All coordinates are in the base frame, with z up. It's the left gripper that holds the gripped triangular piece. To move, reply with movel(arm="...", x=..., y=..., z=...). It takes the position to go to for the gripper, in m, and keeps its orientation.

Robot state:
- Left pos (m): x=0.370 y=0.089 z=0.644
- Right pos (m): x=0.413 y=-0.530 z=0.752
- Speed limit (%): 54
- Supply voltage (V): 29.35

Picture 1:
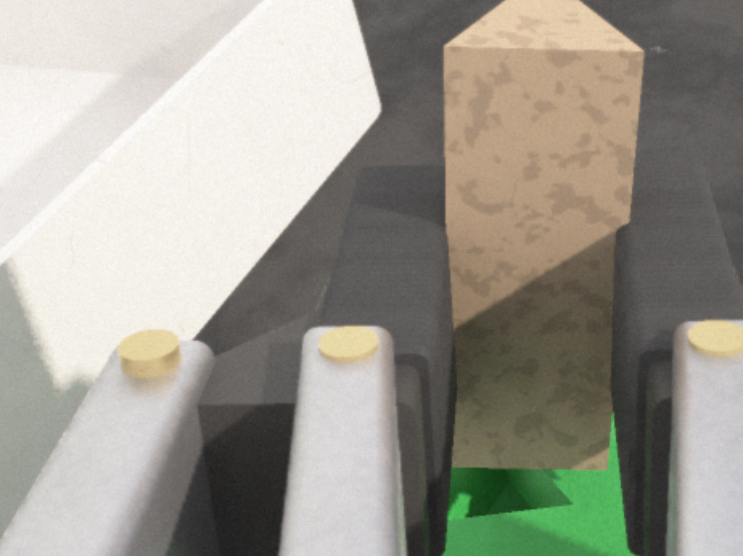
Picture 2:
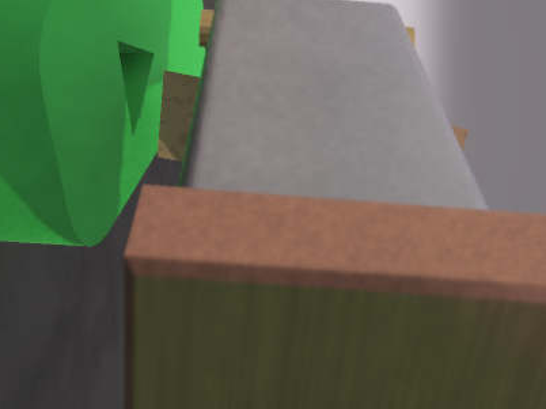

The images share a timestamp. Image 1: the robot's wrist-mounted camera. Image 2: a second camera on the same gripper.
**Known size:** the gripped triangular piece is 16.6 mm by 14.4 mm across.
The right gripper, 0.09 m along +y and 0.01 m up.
movel(arm="right", x=0.413, y=-0.440, z=0.762)

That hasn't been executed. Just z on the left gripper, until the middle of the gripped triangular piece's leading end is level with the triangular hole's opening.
movel(arm="left", x=0.370, y=0.089, z=0.639)
